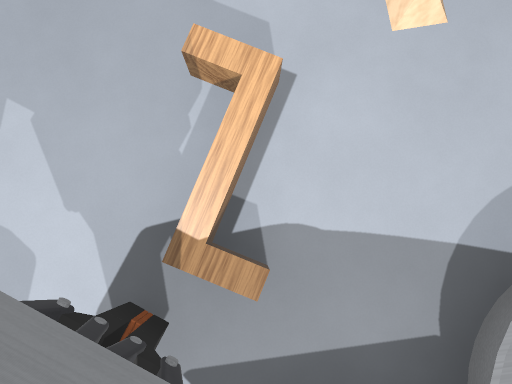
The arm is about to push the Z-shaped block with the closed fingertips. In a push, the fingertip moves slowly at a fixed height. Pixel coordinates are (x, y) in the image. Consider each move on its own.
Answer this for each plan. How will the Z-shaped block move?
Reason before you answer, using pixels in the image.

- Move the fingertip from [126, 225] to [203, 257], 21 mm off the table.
Center of mass: [226, 162]
Looking along the push, its line passes 45 mm right of the center of mass.
Pushing on the right turns it counterclockwise.
Answer: It slides, and turns counterclockwise by about 20° (seen from above).

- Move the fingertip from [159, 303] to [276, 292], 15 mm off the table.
Center of mass: [226, 162]
Looking along the push, its line passes 63 mm right of the center of mass.
Pushing on the right turns it counterclockwise.
Answer: It slides, and turns counterclockwise by about 15° (seen from above).
